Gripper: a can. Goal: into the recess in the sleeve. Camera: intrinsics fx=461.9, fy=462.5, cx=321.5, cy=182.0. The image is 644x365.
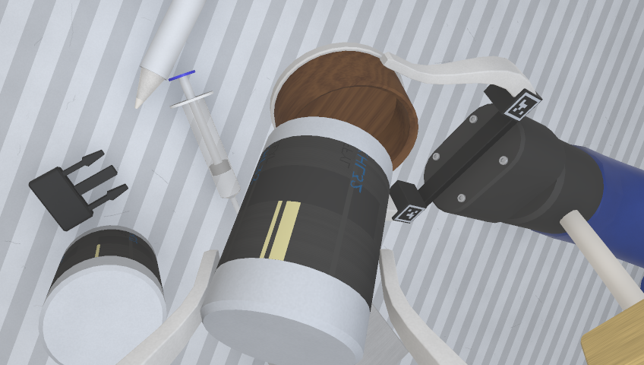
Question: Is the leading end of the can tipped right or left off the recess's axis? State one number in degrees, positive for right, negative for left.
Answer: 24

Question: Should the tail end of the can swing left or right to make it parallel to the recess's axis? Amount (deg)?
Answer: right, 24°

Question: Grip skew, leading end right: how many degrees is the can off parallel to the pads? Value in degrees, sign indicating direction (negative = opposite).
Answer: 12

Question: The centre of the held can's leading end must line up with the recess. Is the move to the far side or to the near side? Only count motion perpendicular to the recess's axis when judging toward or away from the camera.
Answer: far side

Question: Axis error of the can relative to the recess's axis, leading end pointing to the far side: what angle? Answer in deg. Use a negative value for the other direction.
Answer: -1
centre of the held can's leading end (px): (328, 160)
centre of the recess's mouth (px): (350, 142)
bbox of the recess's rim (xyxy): [288, 89, 411, 186]
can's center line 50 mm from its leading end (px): (299, 265)
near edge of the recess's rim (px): (336, 93)
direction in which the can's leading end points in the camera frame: [0.21, -0.78, 0.59]
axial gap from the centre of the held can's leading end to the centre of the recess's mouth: 15 mm
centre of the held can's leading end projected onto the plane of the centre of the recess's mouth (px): (322, 137)
